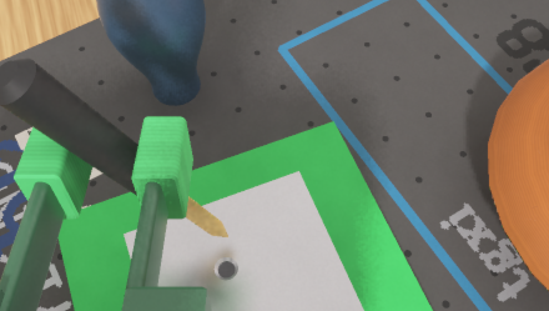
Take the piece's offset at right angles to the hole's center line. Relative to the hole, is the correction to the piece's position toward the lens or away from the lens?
Toward the lens

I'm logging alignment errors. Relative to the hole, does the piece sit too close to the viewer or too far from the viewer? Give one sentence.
It sits too far from the viewer.

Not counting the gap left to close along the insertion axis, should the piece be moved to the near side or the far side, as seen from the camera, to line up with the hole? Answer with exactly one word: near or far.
near

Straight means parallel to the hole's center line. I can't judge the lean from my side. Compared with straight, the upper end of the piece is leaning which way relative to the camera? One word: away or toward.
away

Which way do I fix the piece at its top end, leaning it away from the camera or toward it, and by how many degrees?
Toward the camera, 7°

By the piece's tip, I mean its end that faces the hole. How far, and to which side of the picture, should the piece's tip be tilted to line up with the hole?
20° to the left

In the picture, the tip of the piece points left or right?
right

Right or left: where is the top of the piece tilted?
left

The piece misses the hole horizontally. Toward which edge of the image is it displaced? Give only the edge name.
right

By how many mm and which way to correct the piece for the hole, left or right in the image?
3.3 mm left
